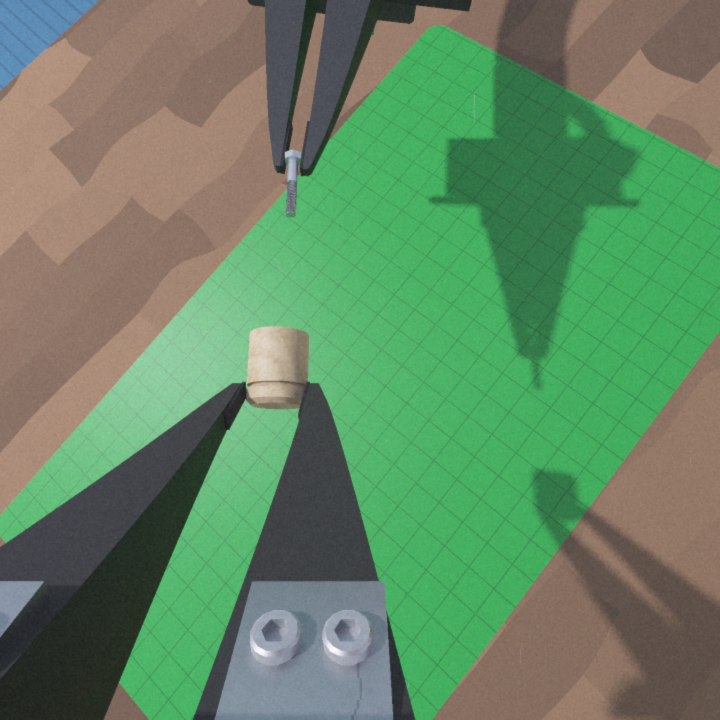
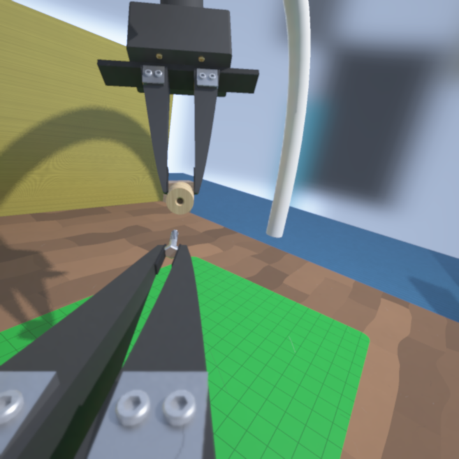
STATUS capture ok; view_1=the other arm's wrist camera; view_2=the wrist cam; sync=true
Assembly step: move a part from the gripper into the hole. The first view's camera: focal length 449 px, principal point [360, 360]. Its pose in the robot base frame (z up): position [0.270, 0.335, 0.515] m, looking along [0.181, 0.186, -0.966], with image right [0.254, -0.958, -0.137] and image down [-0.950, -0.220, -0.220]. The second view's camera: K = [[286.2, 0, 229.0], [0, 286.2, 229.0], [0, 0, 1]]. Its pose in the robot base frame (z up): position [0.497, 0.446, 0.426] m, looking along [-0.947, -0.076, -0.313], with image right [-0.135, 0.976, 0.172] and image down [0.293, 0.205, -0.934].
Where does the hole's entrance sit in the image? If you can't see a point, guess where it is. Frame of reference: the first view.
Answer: [279, 335]
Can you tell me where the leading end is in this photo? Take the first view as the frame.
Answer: [290, 215]
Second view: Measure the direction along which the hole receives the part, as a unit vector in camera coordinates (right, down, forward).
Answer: [-0.12, -0.35, 0.93]
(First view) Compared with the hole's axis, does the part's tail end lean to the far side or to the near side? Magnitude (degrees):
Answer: 0°
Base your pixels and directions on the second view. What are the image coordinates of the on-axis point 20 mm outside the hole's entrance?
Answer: [178, 209]
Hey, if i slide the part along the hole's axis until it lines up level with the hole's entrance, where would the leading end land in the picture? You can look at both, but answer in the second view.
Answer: [178, 209]
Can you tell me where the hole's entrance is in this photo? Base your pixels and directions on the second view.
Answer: [179, 201]
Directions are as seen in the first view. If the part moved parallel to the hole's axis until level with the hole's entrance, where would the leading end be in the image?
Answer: [285, 340]
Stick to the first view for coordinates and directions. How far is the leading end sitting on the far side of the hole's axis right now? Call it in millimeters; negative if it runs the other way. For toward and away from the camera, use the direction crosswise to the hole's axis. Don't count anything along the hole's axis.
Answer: +5.4
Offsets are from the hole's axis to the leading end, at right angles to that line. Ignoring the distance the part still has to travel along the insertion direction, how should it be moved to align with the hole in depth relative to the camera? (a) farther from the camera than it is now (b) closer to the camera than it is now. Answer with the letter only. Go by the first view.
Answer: b
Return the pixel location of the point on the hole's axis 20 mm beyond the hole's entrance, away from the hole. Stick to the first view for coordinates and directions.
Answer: [282, 280]
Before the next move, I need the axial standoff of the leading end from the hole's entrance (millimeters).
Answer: 49.0 mm
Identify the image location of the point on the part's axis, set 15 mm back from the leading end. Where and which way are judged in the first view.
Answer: [292, 180]
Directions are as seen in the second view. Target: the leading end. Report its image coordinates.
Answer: [174, 232]
